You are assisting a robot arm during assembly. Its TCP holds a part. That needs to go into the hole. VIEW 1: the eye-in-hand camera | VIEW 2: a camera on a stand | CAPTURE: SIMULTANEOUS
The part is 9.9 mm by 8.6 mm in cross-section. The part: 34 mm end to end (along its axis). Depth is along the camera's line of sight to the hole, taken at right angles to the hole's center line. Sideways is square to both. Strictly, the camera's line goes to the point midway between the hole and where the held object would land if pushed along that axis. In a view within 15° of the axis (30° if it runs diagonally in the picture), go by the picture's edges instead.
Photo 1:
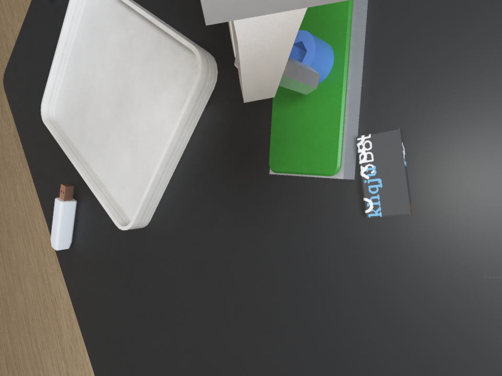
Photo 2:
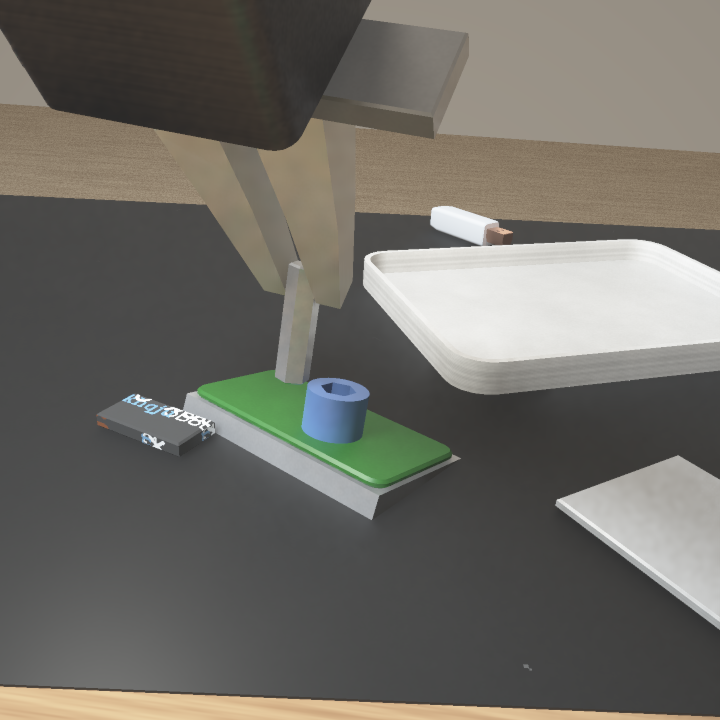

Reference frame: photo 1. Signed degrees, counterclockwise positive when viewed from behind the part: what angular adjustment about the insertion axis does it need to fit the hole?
-20
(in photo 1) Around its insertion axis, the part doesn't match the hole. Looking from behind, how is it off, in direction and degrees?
Counter-clockwise by 20°
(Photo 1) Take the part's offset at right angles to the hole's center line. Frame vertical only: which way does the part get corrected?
Toward the top
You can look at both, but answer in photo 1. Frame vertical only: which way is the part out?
Toward the bottom
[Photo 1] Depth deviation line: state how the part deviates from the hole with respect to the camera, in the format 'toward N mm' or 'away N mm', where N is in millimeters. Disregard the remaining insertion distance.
toward 12.1 mm
